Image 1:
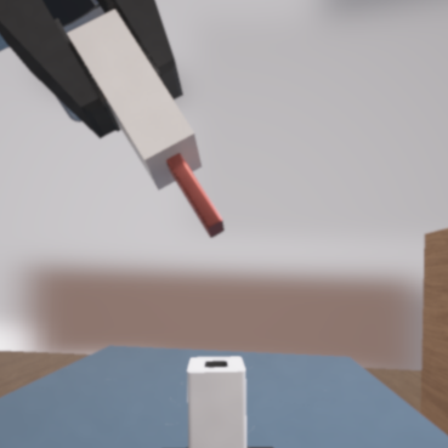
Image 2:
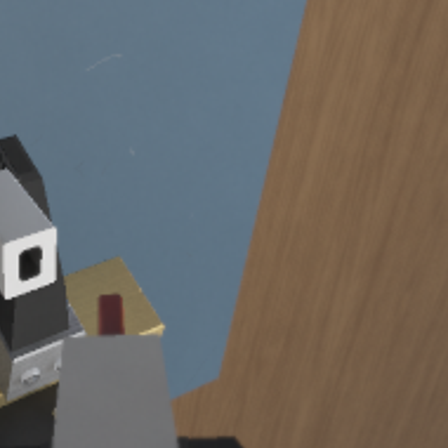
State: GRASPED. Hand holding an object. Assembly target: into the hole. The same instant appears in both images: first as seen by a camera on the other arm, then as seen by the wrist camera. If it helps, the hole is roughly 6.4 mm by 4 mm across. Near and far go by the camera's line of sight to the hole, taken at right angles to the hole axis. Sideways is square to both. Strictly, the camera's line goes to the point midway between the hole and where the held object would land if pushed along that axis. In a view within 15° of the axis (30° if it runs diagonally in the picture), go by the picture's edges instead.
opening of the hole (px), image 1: [216, 364]
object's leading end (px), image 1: [216, 229]
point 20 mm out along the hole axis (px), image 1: [214, 243]
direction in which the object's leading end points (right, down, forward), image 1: [0.50, 0.81, -0.31]
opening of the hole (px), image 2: [30, 263]
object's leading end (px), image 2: [110, 313]
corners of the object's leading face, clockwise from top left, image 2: [97, 293], [122, 292], [123, 332], [98, 333]
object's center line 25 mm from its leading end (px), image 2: [114, 429]
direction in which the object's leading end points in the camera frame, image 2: [-0.05, -0.23, 0.97]
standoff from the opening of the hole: 23.3 mm
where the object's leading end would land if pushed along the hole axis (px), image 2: [33, 215]
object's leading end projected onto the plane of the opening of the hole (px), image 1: [218, 353]
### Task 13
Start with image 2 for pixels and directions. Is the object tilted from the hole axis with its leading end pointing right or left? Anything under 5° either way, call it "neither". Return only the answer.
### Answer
right
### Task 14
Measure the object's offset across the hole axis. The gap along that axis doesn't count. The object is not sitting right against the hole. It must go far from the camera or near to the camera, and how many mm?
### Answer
Far from the camera, by 8.2 mm.
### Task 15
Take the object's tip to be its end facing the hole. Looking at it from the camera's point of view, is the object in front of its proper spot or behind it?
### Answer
front
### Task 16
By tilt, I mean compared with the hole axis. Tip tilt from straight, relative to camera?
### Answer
30° away from the camera.
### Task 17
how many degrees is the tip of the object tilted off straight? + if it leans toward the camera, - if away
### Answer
-30°
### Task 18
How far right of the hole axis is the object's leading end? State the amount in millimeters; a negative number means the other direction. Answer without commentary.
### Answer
+4.8
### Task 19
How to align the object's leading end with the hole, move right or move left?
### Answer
left
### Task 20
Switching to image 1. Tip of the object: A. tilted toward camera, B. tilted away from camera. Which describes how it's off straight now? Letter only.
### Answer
A
